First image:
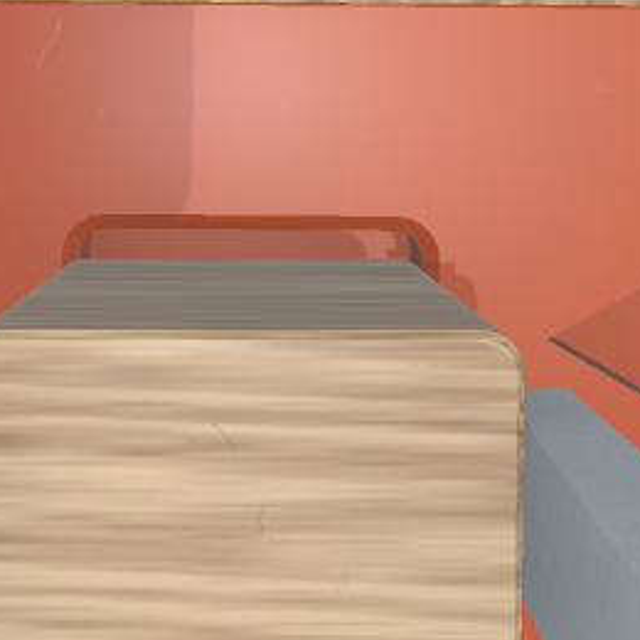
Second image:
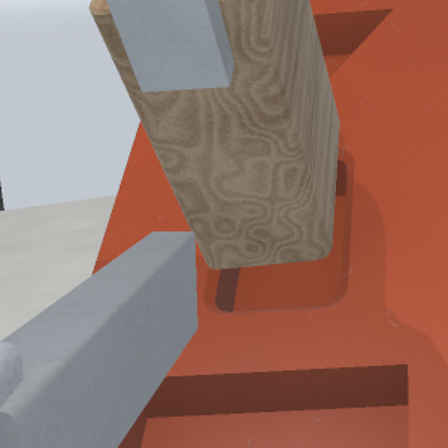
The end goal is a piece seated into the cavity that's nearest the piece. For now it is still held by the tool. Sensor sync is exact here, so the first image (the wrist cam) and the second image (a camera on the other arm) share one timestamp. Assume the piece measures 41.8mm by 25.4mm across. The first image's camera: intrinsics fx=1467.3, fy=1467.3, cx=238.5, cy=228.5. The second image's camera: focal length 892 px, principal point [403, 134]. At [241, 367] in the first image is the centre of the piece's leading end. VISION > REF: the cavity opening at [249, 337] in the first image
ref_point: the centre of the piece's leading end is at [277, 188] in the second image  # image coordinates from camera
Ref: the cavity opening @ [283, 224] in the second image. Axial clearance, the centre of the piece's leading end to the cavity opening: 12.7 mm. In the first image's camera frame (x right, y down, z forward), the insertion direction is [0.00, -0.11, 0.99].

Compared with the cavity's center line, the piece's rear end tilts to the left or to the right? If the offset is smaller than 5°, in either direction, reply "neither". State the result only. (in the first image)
neither
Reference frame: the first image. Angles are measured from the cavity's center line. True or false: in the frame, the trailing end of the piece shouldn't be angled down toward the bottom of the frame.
False
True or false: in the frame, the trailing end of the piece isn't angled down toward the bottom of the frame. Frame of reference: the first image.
True
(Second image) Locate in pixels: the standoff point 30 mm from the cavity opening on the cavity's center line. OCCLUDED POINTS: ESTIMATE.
[255, 125]
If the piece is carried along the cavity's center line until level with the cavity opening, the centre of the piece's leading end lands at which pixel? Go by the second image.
[288, 227]
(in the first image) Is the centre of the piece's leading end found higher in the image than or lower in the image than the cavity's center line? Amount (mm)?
lower, 1 mm
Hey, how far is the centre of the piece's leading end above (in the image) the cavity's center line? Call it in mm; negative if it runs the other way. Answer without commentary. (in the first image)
-1
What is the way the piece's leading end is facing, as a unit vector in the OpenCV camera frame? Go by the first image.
[0.00, -0.07, 1.00]
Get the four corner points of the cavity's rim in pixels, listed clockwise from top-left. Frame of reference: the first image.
[77, 229], [424, 232], [419, 442], [77, 439]
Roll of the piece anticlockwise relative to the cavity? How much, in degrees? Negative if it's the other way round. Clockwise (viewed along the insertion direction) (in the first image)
1
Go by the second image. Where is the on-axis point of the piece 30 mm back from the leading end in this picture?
[241, 80]
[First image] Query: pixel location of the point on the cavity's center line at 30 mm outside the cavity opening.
[251, 389]
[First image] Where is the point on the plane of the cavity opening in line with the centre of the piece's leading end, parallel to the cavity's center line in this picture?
[241, 346]
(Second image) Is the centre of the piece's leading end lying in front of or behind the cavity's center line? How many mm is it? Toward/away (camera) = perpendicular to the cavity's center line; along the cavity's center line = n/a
in front, 1 mm
